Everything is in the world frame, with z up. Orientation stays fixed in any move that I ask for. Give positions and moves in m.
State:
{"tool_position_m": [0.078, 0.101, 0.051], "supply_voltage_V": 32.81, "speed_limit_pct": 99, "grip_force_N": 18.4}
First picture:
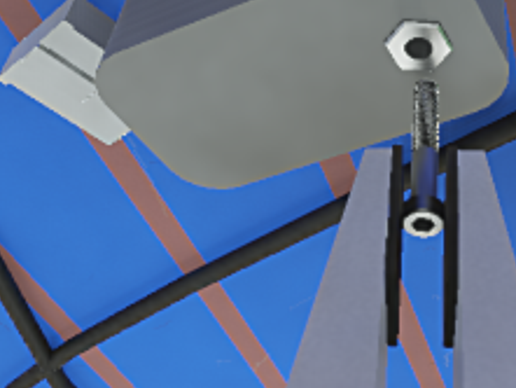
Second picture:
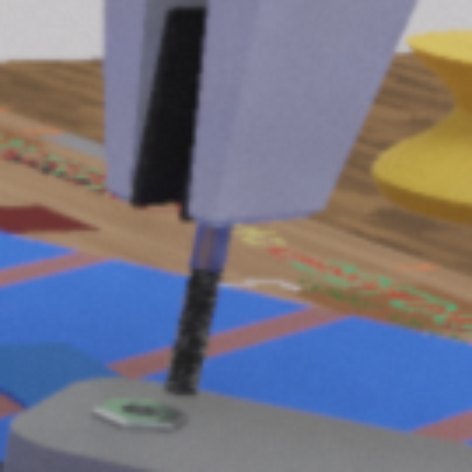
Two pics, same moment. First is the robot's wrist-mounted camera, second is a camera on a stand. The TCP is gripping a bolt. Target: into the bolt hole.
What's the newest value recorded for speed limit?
99%

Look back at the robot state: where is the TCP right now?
[0.078, 0.101, 0.051]
